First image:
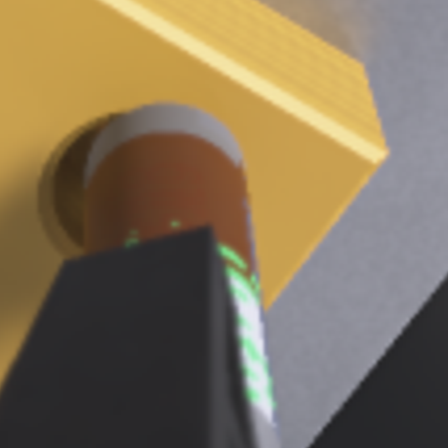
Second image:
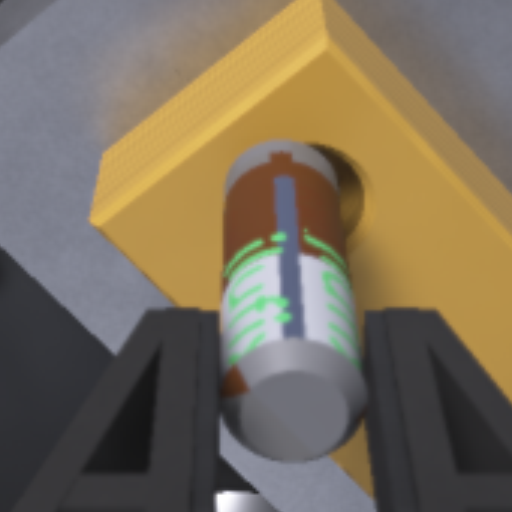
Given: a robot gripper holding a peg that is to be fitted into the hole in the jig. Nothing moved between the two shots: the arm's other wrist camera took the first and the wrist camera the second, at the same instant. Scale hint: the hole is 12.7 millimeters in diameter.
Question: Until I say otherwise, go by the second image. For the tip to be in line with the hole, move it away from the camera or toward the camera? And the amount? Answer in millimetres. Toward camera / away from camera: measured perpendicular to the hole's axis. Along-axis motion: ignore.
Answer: Away, 3.1 mm

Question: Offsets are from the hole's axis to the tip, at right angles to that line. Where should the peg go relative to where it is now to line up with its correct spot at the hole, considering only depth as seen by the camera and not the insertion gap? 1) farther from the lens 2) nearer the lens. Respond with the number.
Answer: 1

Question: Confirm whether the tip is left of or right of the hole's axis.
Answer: Left
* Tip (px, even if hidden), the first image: (165, 162)
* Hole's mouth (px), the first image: (136, 199)
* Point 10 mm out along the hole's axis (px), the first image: (137, 279)
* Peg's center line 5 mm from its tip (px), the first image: (166, 199)
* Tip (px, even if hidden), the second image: (280, 182)
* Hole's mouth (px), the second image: (304, 206)
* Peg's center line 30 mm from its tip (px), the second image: (292, 383)
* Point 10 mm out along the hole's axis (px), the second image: (309, 264)
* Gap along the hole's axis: 0.1 mm
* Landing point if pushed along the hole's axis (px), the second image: (280, 181)
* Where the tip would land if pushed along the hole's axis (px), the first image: (164, 161)
